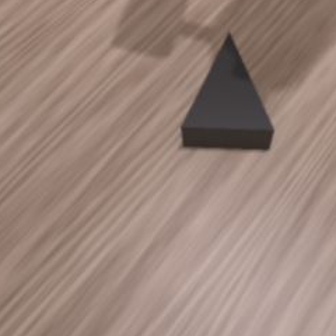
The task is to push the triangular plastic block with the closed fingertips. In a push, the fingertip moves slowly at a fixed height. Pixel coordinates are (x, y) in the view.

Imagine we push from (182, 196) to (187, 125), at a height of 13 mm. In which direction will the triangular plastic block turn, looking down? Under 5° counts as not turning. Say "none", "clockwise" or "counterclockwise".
clockwise
